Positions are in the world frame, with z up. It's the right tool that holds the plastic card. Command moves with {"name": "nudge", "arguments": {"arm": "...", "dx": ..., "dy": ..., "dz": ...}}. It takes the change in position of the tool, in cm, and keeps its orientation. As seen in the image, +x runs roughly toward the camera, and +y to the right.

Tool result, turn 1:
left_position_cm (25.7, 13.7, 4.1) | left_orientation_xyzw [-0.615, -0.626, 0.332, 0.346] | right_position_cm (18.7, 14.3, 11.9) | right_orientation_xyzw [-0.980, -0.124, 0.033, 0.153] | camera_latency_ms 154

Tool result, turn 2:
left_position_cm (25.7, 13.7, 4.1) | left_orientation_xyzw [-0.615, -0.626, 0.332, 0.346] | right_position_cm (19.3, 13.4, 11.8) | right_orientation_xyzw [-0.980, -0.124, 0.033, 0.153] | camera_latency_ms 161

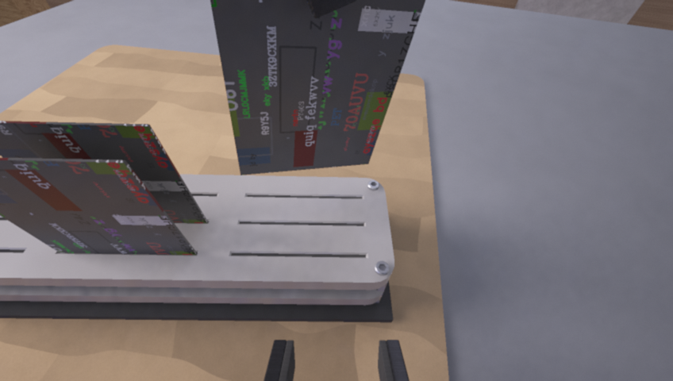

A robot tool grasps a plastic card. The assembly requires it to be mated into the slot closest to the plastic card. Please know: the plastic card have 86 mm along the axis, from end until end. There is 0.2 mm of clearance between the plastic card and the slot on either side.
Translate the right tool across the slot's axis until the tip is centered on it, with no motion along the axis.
{"name": "nudge", "arguments": {"arm": "right", "dx": 0.0, "dy": -0.3, "dz": 0.0}}
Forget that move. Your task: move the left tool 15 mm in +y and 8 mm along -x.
{"name": "nudge", "arguments": {"arm": "left", "dx": -0.8, "dy": 1.5, "dz": 0.0}}
